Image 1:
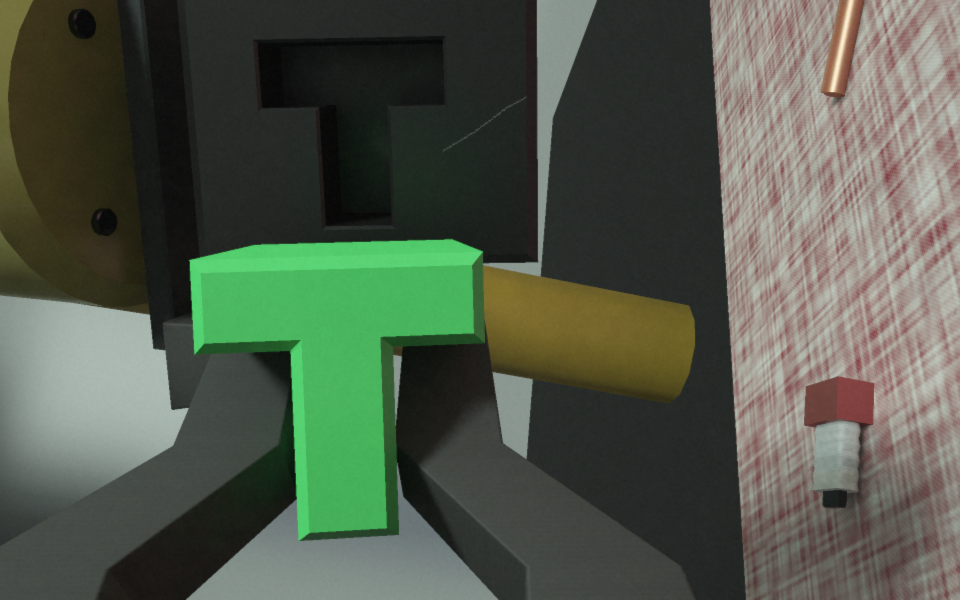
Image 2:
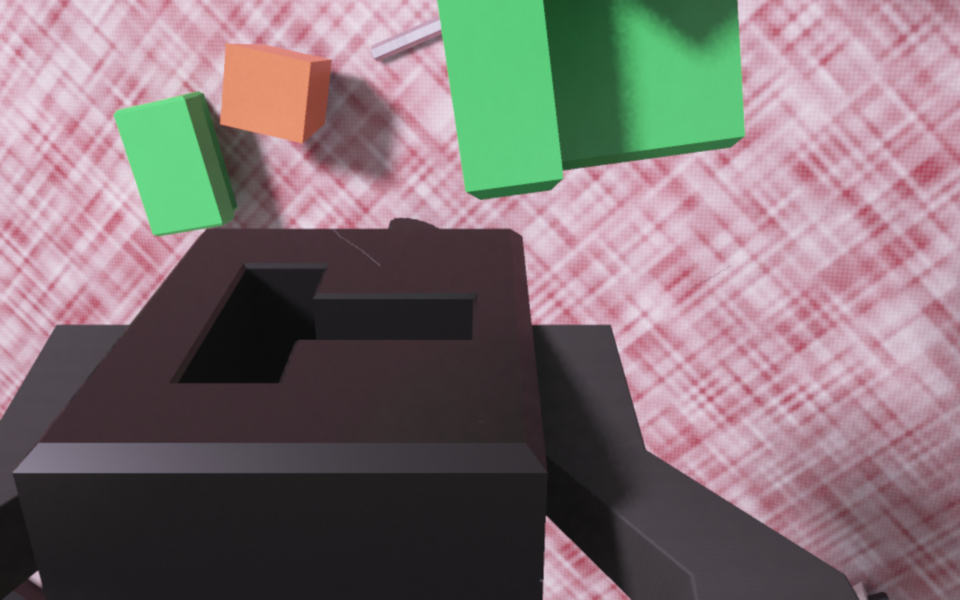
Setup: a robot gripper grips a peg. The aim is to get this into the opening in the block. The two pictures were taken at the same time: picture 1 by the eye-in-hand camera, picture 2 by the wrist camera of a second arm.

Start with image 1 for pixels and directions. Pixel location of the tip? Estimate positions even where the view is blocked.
(358, 337)
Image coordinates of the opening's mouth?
(353, 135)
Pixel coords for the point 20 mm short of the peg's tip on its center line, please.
(353, 359)
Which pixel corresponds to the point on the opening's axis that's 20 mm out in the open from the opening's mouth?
(330, 144)
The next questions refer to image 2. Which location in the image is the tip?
(601, 159)
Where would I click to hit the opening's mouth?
(344, 315)
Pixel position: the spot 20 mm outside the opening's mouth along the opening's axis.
(331, 142)
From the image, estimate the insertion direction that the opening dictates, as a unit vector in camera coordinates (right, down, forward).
[0.00, 0.91, 0.42]
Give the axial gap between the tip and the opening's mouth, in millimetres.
17.6 mm
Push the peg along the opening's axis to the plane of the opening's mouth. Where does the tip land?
(592, 307)
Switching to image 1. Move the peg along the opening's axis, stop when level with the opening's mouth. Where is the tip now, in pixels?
(375, 308)
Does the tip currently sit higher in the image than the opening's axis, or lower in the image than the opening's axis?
lower
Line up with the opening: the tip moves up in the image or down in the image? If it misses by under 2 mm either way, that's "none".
up
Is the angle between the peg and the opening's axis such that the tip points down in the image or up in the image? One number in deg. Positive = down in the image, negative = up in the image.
8
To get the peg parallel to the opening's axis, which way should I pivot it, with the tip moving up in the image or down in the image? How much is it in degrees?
up, 8 degrees
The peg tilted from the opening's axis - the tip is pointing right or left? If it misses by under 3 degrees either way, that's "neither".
left
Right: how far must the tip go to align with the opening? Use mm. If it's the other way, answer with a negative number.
-2.6
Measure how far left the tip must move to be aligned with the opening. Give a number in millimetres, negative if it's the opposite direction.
2.6
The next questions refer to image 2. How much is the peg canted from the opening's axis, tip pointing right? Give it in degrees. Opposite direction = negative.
8
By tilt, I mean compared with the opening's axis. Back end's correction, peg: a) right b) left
a
